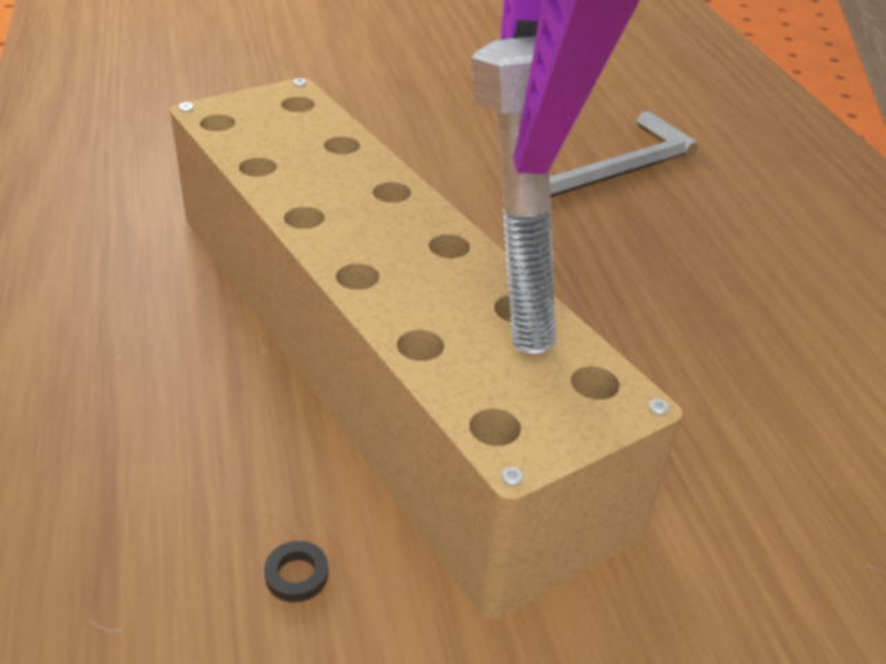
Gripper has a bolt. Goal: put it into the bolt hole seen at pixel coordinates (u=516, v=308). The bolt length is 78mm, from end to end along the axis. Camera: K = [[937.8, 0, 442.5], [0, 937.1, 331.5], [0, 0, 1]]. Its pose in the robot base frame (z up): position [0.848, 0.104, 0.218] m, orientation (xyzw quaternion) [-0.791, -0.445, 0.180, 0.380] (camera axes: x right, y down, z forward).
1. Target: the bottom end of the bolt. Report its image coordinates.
(534, 343)

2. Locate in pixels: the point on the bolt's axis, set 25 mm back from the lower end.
(529, 258)

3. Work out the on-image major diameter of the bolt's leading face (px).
43

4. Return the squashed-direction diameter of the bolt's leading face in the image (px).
22

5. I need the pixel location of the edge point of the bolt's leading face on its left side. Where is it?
(512, 343)

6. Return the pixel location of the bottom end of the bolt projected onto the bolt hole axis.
(517, 302)

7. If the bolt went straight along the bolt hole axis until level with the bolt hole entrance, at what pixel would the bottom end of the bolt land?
(533, 349)

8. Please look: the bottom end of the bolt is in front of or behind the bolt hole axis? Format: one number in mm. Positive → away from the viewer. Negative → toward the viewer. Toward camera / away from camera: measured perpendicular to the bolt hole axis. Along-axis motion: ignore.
-16.3

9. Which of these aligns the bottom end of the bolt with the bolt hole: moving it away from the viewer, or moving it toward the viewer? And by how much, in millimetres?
16.3 mm away

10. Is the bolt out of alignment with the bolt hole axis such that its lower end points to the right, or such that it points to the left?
right

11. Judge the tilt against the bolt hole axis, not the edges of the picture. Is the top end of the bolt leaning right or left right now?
Left

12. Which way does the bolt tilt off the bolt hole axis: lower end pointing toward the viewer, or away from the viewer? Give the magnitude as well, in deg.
9 degrees toward

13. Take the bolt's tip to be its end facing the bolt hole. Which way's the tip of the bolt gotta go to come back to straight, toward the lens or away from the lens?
Away

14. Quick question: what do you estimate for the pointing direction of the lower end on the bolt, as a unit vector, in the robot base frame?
[0.22, 0.03, -0.97]

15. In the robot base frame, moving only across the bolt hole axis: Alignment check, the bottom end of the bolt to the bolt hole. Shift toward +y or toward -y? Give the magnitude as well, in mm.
6.3 mm +y

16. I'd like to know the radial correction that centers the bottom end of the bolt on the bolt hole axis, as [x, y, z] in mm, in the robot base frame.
[-16.2, 6.3, 0.0]

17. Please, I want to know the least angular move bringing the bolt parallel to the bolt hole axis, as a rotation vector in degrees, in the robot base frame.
[-2, 13, 0]
